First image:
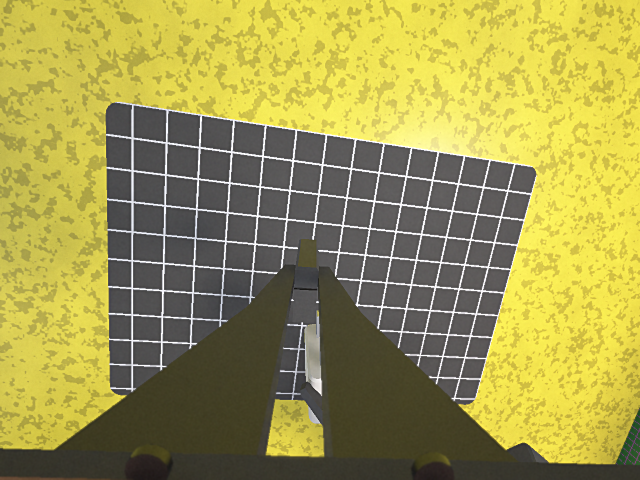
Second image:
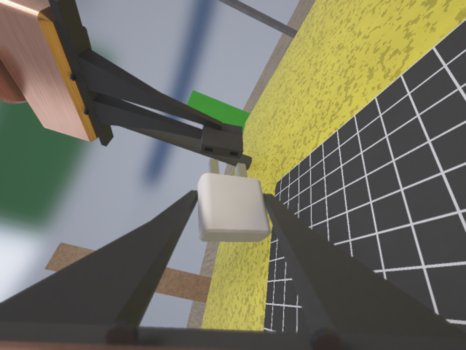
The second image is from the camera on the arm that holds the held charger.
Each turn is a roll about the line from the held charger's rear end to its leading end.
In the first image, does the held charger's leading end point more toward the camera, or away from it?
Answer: Toward
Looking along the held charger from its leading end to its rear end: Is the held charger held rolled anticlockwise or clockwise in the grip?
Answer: Anticlockwise
